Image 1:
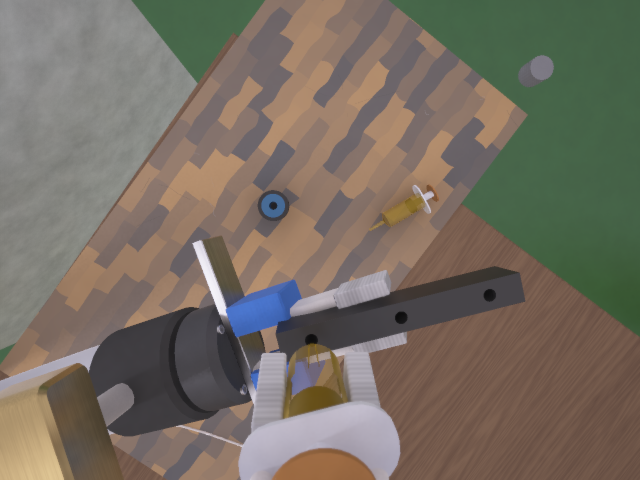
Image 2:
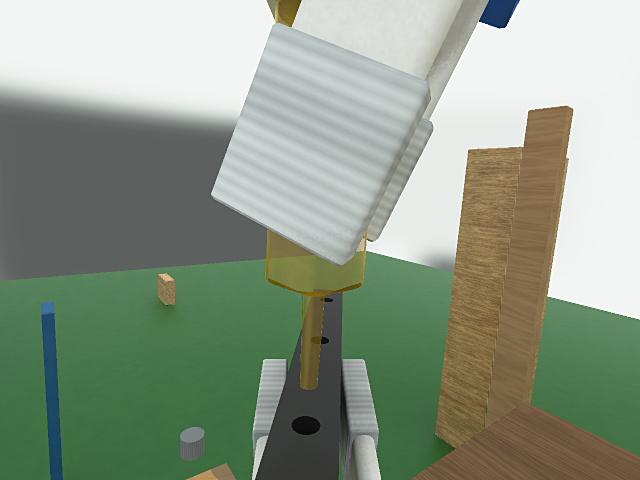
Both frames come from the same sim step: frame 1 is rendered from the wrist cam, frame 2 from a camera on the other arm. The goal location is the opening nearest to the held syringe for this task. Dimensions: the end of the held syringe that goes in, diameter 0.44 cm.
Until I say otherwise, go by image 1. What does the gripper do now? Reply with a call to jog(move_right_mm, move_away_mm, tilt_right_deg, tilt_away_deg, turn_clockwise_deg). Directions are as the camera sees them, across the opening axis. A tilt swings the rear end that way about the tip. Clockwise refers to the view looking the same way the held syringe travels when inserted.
jog(-0.2, 0.0, 0, 0, 0)
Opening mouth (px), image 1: (311, 340)
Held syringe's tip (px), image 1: (312, 347)
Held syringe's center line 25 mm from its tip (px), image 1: (314, 372)
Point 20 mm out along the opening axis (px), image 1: (312, 357)
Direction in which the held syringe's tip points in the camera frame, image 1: [-0.05, -0.06, 1.00]
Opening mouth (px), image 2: (305, 425)
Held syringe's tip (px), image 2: (308, 385)
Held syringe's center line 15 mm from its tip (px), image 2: (312, 314)
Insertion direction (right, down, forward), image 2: [-0.06, 0.99, 0.15]
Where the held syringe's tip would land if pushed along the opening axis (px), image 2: (306, 424)
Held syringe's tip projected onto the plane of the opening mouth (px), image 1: (311, 340)
